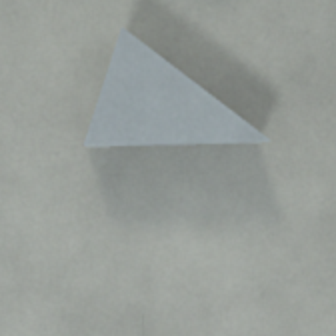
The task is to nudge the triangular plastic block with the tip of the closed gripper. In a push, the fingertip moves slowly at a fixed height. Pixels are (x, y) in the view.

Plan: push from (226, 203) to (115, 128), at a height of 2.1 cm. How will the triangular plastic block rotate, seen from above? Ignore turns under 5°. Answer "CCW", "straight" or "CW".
CW
